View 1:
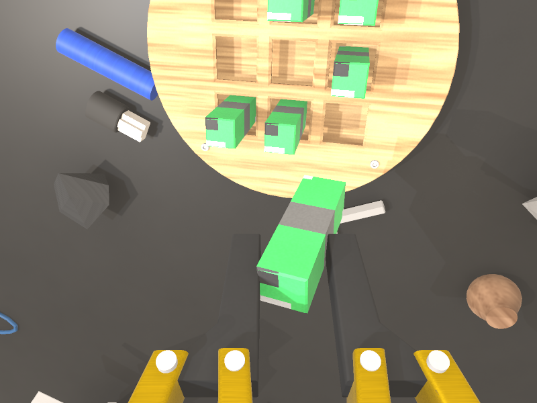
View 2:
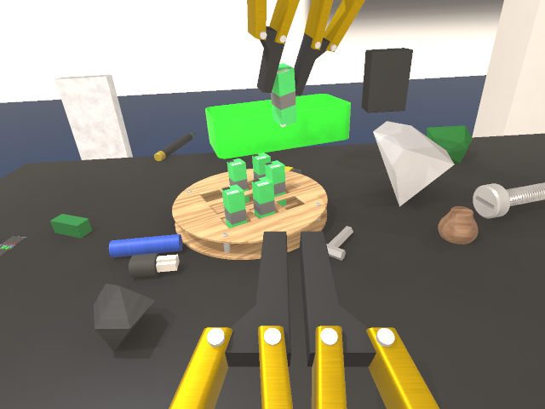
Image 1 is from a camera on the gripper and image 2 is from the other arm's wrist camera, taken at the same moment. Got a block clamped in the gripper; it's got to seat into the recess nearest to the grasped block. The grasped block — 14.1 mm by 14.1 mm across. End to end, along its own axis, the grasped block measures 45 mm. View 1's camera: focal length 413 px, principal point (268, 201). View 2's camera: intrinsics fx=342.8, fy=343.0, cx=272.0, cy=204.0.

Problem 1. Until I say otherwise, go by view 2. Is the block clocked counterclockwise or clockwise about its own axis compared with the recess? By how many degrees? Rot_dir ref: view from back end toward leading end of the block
counterclockwise, 1°

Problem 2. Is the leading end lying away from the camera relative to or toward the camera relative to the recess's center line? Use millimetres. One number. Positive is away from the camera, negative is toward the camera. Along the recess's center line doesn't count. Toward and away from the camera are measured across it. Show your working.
View 2: leading end at (285, 121), recess at (290, 201)
View 1: leading end at (324, 194), recess at (344, 125)
Let g be the gap along the axis, d the offset away from view 2's camera, and s the offset to the right in view 2
s ≈ -3.0 mm
In view 2 it looks 66.1 mm out along the axis: 0.88 g + 0.47 d = 66.1
In view 1 it looks 23.9 mm out along the axis: 0.31 g - 0.82 d + 0.48 s = 23.9
Solving: g = 76.2 mm, d = -2.1 mm
Final answer: -2.1

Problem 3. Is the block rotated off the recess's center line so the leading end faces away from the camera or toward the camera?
away

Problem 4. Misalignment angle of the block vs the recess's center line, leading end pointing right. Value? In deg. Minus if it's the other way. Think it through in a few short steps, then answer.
Leading end at (285, 121)
30 mm back along its center line: (282, 86)
If it were straight, that would be at (283, 83)
The difference has a component of 1.5 px left
At about 1.29 px/mm, that's 1.5 / 1.29 = 1.2 mm
Its back end leans asin(1.2 / 30) = 2° that way, so its leading end points right
Final answer: 2
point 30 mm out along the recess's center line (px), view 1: (341, 146)
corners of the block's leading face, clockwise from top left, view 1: (306, 175), (344, 182), (341, 211), (306, 204)
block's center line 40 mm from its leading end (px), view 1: (287, 279)
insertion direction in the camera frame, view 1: [0.20, -0.47, 0.86]
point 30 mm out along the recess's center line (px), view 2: (290, 172)
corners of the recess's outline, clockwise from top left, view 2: (275, 200), (294, 194), (306, 202), (287, 209)
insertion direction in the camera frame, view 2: [0.05, 0.88, 0.48]
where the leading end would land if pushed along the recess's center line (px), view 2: (287, 202)
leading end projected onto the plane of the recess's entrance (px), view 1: (336, 125)

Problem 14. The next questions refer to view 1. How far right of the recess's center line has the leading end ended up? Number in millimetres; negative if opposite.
-3.7

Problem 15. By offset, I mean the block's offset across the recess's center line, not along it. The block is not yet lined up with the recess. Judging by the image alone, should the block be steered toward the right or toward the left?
Toward the right
